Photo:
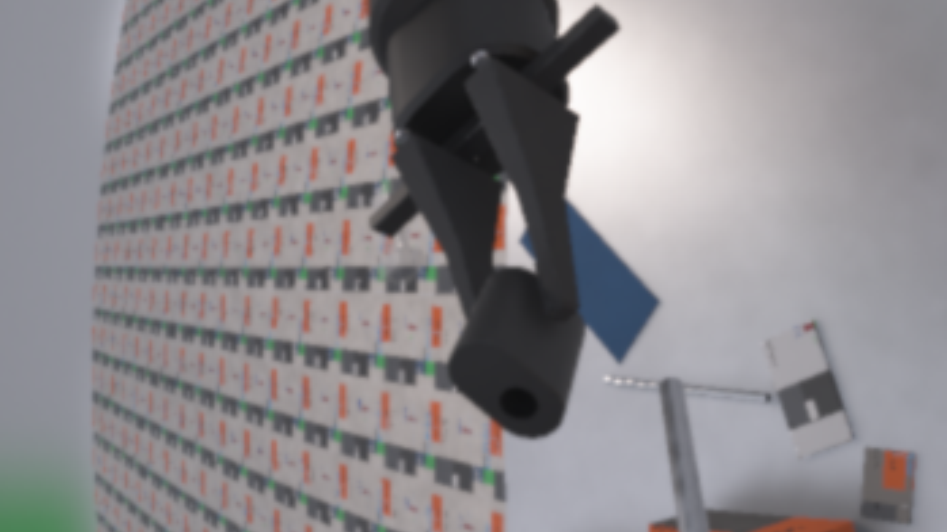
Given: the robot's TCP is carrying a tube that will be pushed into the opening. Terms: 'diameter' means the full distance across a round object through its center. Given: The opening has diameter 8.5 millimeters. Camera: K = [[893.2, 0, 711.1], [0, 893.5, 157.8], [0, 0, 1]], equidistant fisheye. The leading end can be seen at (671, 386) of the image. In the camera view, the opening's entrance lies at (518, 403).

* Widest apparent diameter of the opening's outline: 40 px
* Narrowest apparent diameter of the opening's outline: 31 px
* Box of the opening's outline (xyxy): [499, 387, 538, 419]
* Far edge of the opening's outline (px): (516, 419)
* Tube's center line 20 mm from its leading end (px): (681, 453)
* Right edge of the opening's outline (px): (538, 408)
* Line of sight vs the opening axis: 37.4 degrees
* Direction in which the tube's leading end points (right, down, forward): [-0.13, -0.41, 0.90]
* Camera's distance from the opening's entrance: 19.2 cm
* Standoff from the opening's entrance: 3 mm
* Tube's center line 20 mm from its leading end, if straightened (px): (666, 447)
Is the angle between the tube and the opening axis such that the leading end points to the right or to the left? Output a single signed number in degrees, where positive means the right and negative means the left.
-8.8
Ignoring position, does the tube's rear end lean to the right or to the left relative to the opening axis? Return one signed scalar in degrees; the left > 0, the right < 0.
-8.8
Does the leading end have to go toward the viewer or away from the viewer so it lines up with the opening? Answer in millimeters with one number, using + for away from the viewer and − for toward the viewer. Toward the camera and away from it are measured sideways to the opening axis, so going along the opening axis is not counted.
+15
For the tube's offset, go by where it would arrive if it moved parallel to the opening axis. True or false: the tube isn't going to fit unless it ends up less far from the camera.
False
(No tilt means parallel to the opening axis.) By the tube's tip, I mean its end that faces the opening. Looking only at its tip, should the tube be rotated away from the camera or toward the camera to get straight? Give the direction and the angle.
Away from the camera, 2.9°
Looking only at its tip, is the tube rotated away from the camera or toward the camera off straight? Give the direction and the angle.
Toward the camera, 2.9°
